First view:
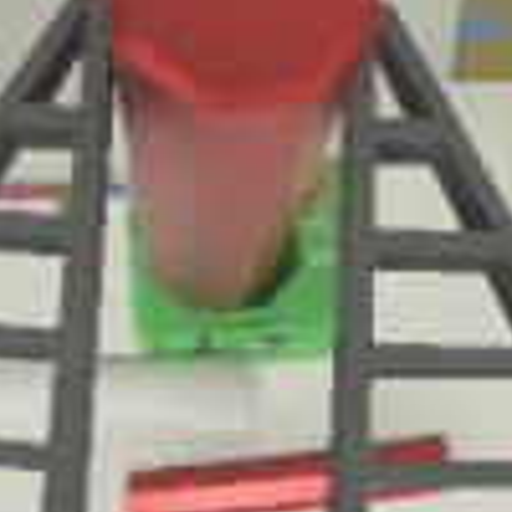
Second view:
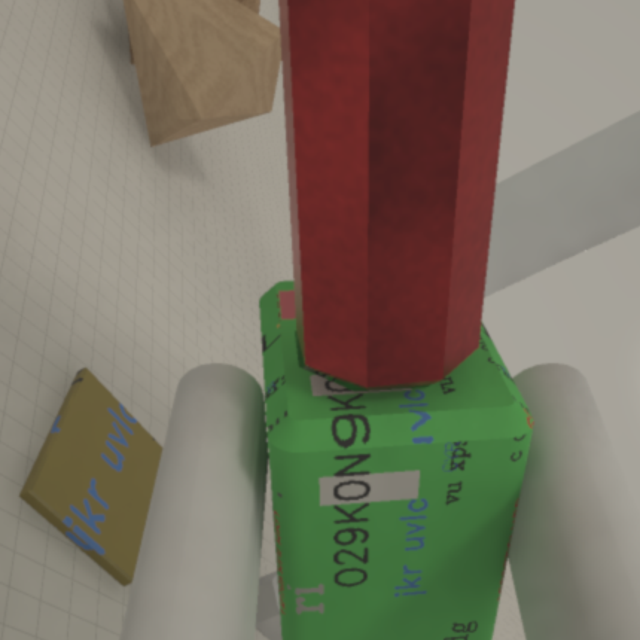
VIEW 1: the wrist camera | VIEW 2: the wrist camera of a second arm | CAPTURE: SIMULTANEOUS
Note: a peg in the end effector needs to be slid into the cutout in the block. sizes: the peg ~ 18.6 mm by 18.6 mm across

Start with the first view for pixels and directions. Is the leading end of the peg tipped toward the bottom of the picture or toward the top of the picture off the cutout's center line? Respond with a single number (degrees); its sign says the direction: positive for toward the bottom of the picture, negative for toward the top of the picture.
1

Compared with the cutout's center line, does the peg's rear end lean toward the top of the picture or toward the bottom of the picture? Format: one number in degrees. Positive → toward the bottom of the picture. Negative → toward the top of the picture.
-1

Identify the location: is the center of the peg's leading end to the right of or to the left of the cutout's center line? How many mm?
left, 4.2 mm

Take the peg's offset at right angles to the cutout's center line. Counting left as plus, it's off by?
4.2 mm
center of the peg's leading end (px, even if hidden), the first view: (207, 248)
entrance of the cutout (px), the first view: (236, 247)
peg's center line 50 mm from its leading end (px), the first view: (217, 171)
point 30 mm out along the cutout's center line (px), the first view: (240, 210)
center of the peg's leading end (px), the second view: (385, 347)
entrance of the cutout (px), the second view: (378, 343)
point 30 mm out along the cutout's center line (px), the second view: (388, 61)
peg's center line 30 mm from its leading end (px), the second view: (391, 45)
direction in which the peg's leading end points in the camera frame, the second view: [0.02, 0.81, 0.59]
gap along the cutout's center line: 2.0 mm
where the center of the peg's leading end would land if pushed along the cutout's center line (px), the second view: (384, 363)
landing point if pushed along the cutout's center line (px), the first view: (207, 250)

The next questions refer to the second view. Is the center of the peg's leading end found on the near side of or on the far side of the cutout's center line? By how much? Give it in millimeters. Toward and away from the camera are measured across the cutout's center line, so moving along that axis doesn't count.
near side, 4.1 mm

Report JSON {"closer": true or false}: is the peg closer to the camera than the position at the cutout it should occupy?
{"closer": true}

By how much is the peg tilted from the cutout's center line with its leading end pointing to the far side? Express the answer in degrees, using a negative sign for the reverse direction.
-1

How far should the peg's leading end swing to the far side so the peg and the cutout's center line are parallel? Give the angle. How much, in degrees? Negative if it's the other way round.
1

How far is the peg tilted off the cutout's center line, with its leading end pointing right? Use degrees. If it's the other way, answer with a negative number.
1
